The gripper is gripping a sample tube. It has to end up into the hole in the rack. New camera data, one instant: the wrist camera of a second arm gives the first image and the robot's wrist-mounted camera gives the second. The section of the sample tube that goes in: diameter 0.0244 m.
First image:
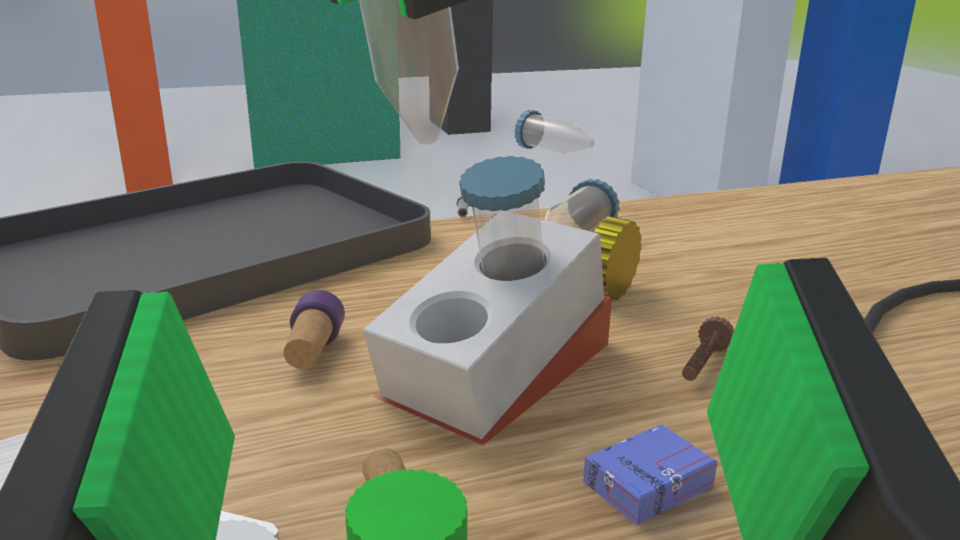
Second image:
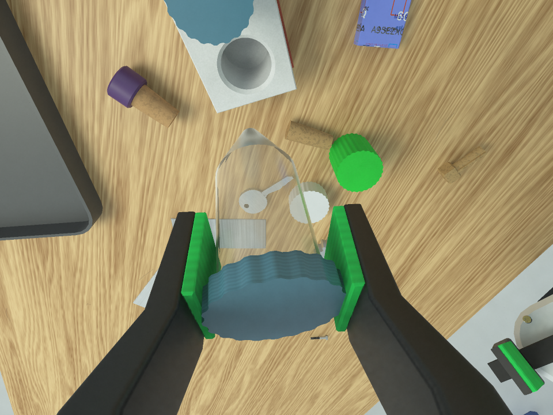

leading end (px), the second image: (250,135)
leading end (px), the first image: (427,139)
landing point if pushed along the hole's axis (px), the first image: (460,311)
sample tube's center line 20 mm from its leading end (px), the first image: (417,78)
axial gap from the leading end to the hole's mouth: 66.9 mm
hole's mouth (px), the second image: (246,66)

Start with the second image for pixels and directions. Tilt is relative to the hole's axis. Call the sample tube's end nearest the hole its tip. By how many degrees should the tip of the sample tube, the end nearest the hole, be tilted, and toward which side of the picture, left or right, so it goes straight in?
3.1° to the right

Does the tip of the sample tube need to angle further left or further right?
Further right
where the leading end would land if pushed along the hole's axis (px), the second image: (246,58)
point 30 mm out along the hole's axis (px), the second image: (247,95)
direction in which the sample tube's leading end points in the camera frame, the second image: [-0.14, -0.74, 0.66]
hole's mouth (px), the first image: (450,316)
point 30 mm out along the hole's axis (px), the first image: (436,245)
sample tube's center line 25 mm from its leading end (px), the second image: (257,184)

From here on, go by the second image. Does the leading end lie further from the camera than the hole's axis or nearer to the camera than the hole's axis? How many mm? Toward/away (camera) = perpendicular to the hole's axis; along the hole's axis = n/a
4.0 mm nearer

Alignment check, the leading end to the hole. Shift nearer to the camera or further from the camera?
further
